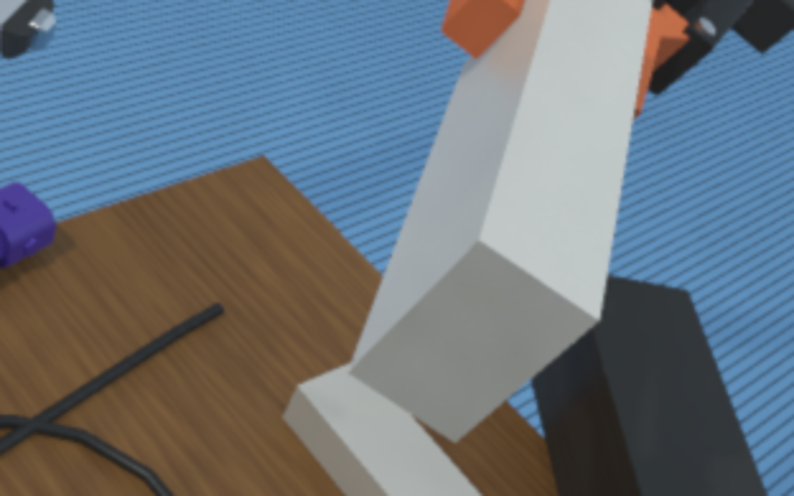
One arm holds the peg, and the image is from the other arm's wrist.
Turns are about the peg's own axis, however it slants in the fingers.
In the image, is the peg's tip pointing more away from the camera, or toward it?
toward
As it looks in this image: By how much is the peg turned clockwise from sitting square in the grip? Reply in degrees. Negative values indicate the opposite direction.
-4
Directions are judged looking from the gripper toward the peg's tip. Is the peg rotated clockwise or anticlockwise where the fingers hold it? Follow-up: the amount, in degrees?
clockwise, 4°
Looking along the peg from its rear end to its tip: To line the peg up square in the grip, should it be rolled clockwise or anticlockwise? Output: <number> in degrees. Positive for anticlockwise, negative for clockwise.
4
